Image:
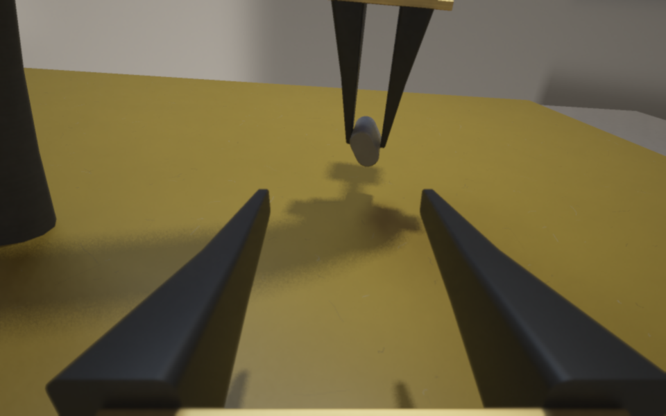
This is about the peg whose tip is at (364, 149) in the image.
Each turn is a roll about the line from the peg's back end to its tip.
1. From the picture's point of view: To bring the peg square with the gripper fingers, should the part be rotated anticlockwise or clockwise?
clockwise
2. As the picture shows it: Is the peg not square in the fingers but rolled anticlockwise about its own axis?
yes
